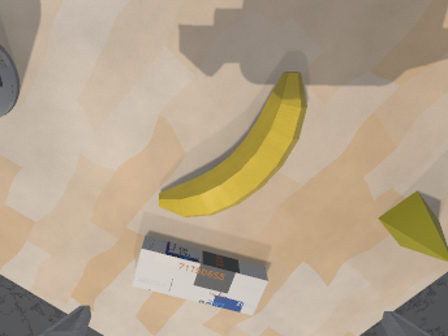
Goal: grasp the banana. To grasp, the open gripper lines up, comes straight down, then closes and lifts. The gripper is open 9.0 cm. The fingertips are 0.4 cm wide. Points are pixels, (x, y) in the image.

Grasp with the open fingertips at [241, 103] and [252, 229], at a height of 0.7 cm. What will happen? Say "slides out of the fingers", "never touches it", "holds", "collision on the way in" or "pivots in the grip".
holds
